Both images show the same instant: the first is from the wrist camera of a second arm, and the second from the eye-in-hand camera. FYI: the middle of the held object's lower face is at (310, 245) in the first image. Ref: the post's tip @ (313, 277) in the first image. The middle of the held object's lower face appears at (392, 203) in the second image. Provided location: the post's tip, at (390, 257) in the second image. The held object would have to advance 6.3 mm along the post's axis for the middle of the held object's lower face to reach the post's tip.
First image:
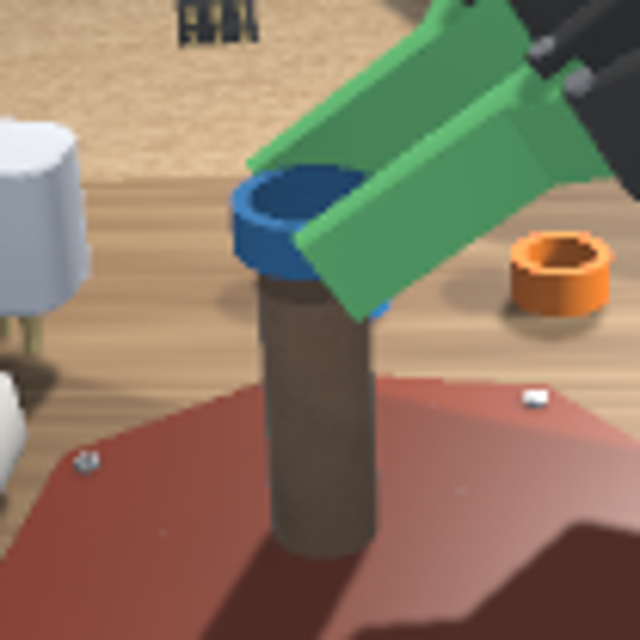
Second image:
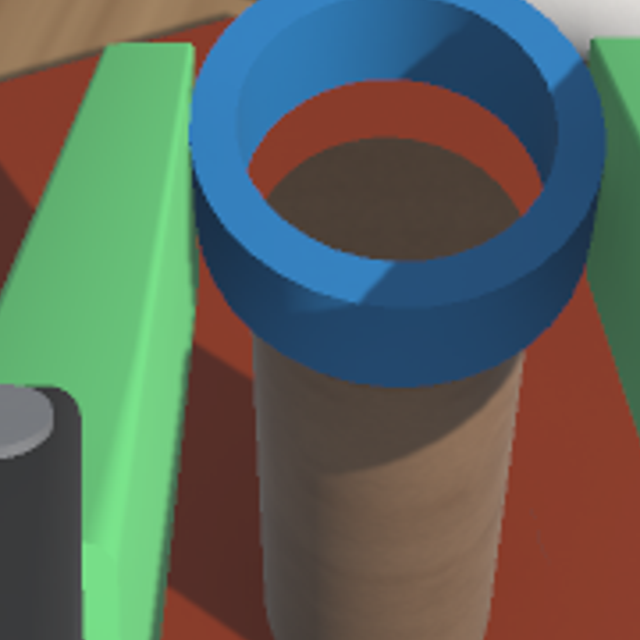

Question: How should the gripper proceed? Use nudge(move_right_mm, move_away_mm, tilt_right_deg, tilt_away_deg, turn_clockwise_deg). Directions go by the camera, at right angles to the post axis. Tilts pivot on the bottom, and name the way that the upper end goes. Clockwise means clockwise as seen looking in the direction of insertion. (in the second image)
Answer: nudge(0.0, -0.2, 0, 0, 0)
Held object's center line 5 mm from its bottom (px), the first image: (309, 219)
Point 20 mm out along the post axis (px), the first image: (308, 173)
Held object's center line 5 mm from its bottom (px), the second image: (394, 159)
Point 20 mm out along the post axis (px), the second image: (397, 80)
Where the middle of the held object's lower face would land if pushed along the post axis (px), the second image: (390, 255)
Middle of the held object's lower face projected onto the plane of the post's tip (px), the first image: (312, 278)
